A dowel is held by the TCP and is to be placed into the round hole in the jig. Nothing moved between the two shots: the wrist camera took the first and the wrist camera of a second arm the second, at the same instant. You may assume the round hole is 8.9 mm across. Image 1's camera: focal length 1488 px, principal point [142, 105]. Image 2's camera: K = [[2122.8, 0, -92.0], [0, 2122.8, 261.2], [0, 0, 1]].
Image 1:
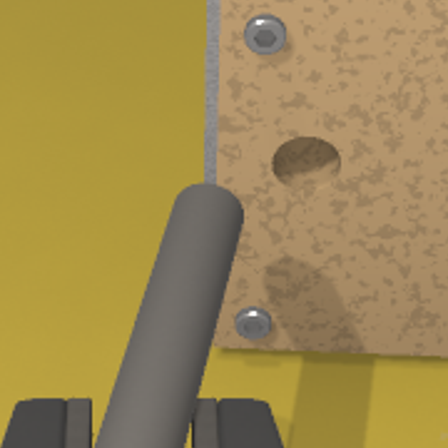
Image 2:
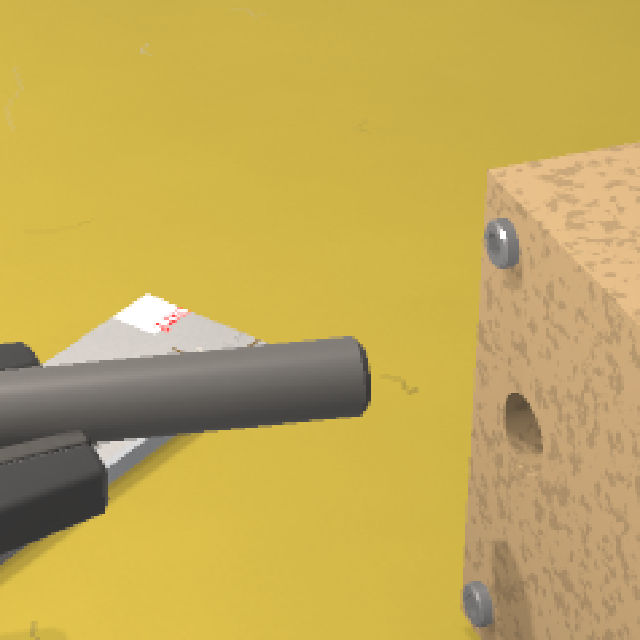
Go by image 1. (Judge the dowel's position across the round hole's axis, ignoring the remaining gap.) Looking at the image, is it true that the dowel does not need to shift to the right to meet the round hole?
No
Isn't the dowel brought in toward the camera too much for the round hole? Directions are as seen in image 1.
Yes
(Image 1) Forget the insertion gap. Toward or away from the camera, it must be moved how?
Away from the camera
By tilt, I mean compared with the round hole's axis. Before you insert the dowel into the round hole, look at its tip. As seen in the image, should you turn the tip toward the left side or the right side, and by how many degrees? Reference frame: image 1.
The left side, 8 degrees
